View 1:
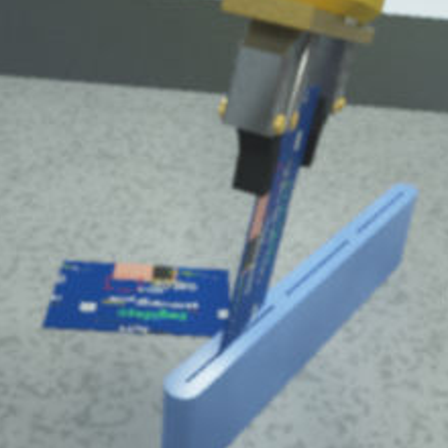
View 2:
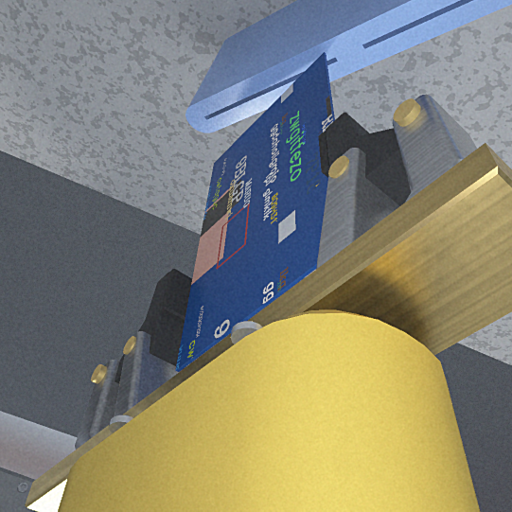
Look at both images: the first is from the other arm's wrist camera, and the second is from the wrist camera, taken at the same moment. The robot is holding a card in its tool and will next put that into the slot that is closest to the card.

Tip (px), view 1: [242, 328]
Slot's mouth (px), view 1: [233, 341]
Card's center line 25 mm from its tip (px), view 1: [259, 263]
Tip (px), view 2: [266, 111]
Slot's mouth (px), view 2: [265, 91]
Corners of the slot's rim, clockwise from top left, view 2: [205, 116], [333, 58], [335, 62], [208, 119]
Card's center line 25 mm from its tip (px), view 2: [263, 153]
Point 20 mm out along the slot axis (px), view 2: [249, 129]
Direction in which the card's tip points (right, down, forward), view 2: [0.00, -0.64, 0.76]
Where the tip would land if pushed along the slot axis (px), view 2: [271, 98]
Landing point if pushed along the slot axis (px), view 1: [240, 344]
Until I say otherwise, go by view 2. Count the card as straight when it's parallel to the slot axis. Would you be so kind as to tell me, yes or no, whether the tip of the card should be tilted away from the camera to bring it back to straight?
No
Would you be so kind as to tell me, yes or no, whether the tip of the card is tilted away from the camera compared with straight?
Yes
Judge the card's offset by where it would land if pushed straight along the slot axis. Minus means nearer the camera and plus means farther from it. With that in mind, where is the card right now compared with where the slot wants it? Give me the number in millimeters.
+1.8 mm
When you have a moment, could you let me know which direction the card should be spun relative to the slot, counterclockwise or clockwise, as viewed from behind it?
Clockwise
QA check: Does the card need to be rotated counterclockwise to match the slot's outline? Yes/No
No
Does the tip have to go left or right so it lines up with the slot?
Left
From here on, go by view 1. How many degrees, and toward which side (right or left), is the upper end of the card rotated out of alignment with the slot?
7° to the right
